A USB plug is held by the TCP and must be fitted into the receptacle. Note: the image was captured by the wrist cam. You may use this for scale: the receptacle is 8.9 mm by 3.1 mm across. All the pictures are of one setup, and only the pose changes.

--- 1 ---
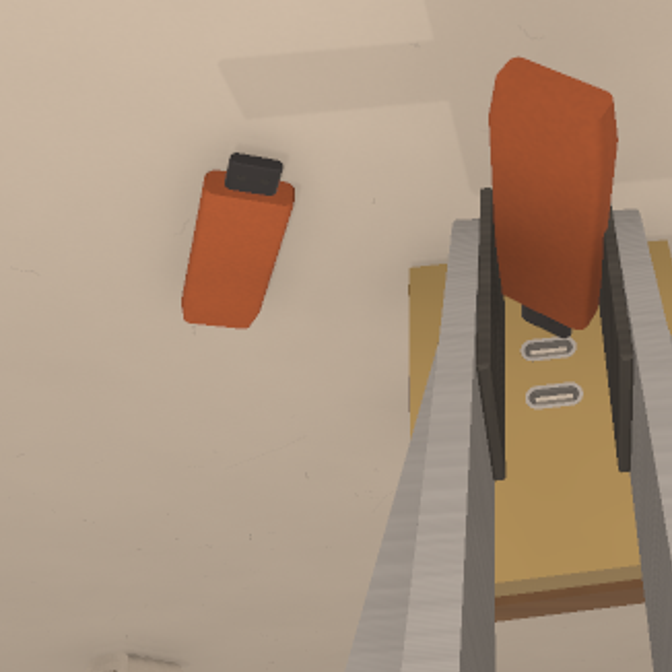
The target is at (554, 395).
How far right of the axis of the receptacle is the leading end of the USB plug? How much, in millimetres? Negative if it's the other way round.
-0.3

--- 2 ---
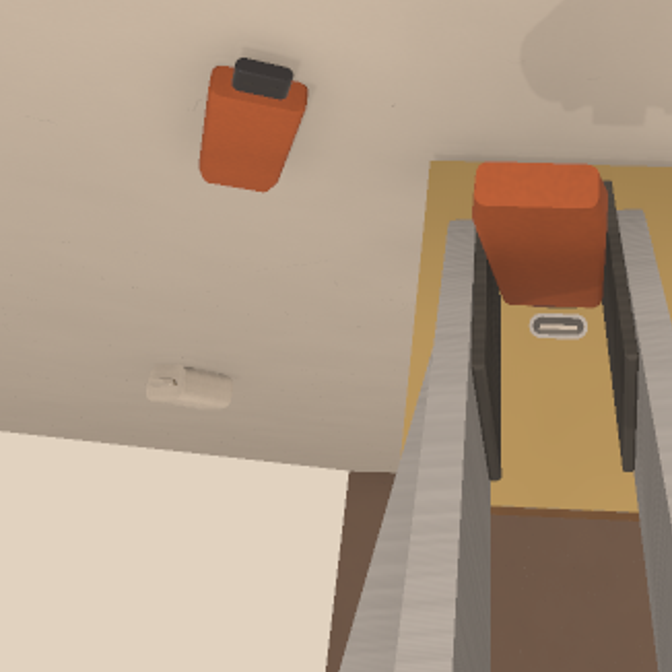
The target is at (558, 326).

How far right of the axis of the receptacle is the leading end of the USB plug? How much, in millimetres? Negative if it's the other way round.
0.0

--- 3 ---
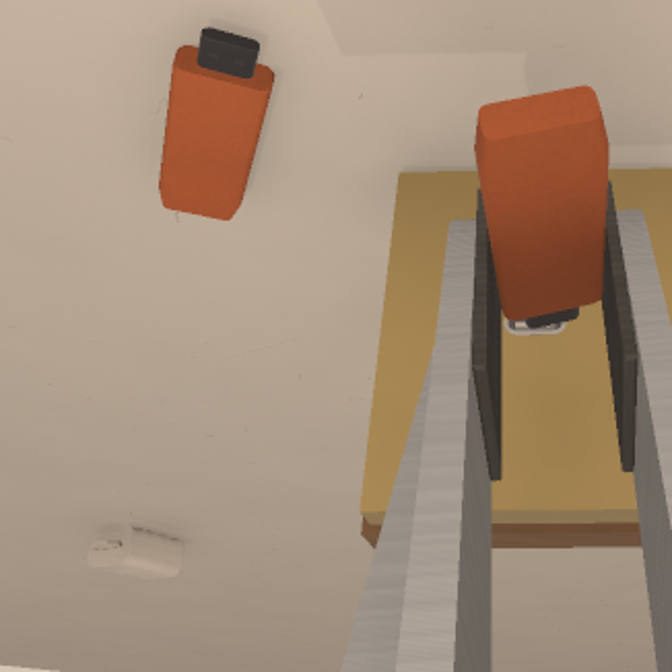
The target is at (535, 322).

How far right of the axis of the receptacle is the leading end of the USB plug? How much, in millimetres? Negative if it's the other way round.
2.7

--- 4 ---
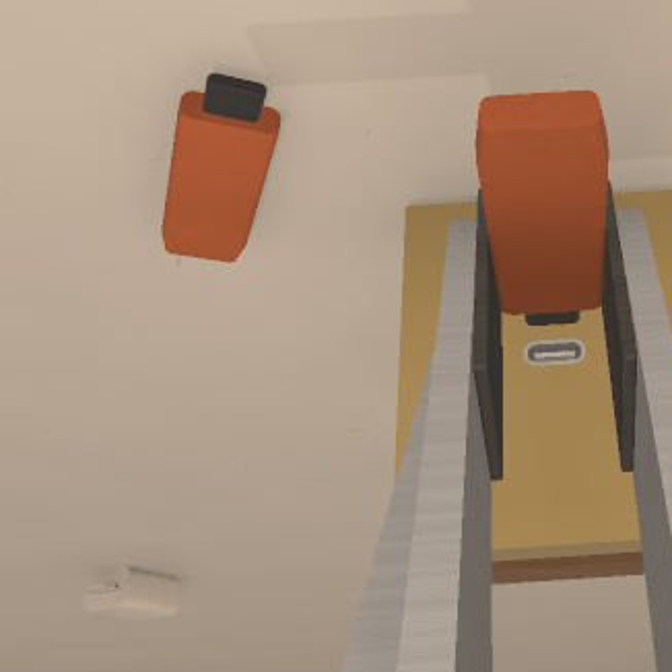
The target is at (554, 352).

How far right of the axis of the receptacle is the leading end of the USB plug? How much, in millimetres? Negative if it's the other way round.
0.0

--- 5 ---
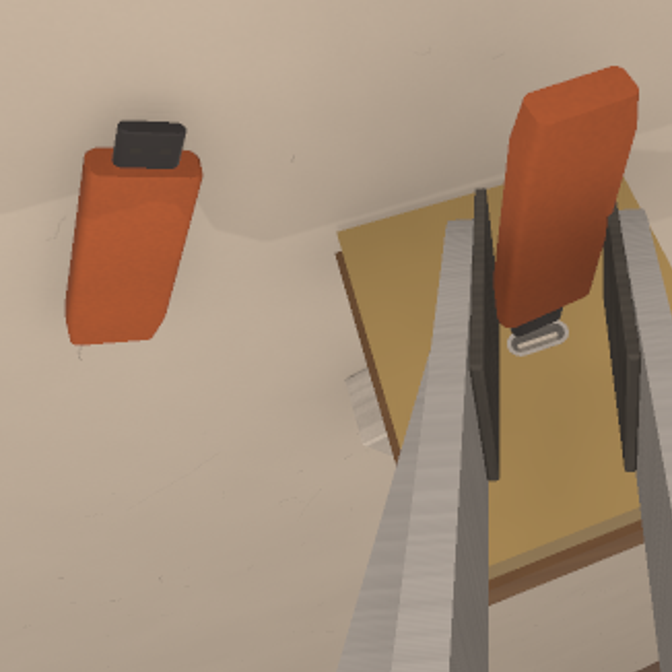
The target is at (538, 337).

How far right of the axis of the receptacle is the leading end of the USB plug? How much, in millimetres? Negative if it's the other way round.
-0.4
